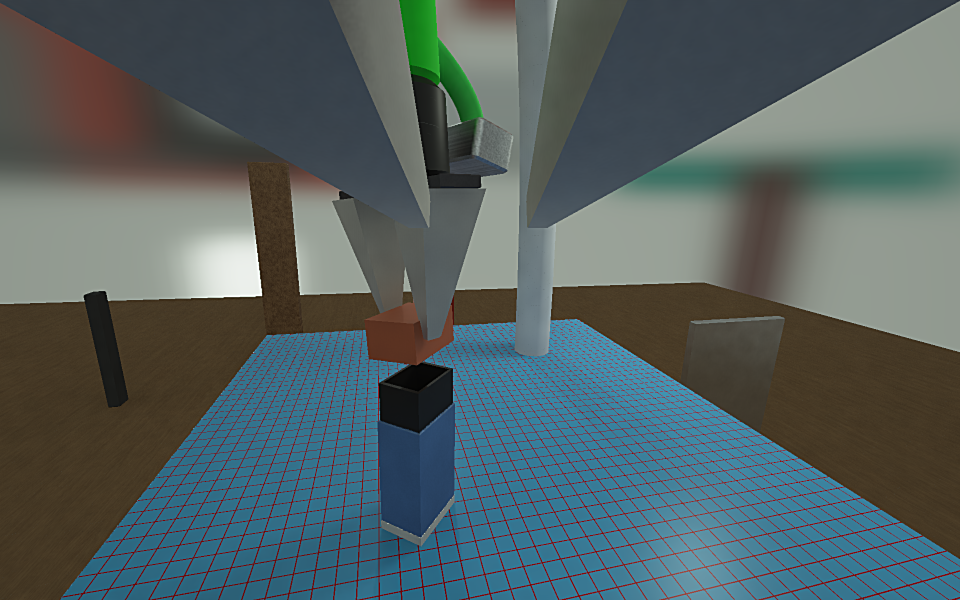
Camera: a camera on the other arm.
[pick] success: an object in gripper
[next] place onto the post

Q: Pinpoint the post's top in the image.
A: [417, 375]

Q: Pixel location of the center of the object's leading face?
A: [413, 349]

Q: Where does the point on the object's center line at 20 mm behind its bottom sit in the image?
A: [410, 316]

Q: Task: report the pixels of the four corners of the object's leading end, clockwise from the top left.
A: [368, 359], [411, 336], [454, 340], [417, 365]

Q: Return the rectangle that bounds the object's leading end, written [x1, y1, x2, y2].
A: [368, 336, 454, 365]

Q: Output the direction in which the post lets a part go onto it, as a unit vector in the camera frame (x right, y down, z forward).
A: [-0.02, 0.97, 0.25]

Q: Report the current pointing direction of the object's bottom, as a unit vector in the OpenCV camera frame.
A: [0.05, 0.98, 0.21]

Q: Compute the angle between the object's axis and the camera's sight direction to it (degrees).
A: 71.3°

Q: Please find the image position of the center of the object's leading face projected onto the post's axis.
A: [417, 346]

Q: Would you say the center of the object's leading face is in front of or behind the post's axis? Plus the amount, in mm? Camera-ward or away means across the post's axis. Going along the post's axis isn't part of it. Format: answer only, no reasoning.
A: in front, 5.5 mm

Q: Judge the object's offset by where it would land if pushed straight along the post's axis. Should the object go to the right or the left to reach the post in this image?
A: The right

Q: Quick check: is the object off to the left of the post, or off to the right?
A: It's off to the left.

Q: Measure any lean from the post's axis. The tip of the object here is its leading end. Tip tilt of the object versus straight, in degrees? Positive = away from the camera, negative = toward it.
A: -2.8°

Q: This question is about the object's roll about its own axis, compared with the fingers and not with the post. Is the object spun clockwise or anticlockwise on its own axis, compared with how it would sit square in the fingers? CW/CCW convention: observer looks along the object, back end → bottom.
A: anticlockwise

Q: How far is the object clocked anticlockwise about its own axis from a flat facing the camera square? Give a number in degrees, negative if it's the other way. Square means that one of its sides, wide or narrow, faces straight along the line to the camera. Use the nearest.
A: -34.2

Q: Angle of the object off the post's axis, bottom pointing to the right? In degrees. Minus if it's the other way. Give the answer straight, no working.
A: 3.6

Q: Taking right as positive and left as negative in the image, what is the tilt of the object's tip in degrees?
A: 3.6°
